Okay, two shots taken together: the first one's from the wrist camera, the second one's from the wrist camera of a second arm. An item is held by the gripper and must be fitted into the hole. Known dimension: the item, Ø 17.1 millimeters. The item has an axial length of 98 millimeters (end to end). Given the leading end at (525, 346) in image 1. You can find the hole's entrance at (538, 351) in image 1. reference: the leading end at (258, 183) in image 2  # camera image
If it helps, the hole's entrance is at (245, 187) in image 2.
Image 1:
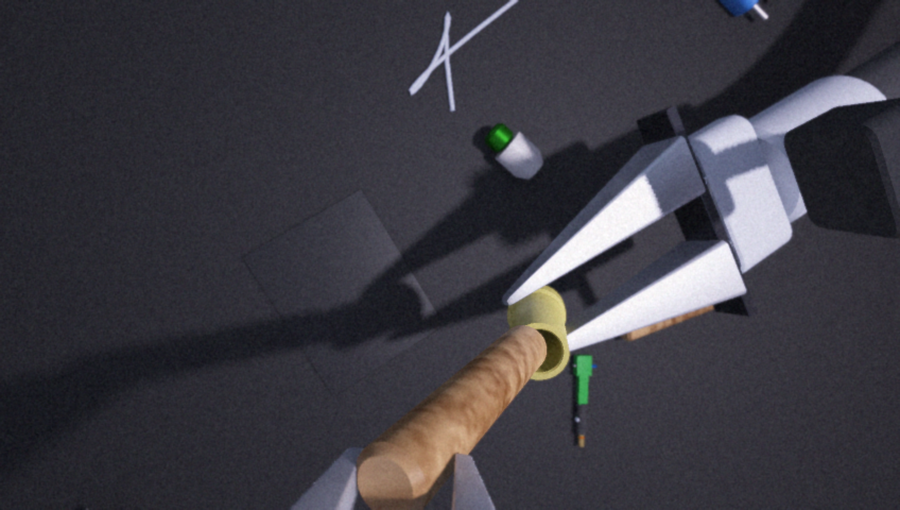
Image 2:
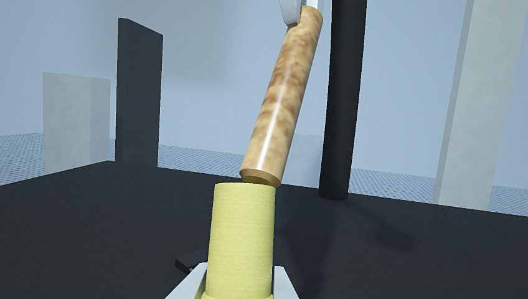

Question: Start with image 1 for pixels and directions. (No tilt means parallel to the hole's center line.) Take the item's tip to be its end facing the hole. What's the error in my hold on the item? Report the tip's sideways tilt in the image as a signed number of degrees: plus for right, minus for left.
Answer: 16.6°

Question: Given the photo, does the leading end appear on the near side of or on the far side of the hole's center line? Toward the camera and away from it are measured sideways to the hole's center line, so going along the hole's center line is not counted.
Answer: near side

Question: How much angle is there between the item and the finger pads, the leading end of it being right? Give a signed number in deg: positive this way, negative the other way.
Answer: +22.3

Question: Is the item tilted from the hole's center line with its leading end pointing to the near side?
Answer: no

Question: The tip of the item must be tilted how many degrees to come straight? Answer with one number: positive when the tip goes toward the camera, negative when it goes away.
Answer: +6.3°
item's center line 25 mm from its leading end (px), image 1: (503, 368)
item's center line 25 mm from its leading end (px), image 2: (274, 130)
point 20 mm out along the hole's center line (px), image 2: (248, 136)
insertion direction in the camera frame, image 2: [-0.05, 0.97, -0.25]
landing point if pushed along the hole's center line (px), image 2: (258, 188)
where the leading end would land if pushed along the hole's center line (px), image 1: (525, 343)
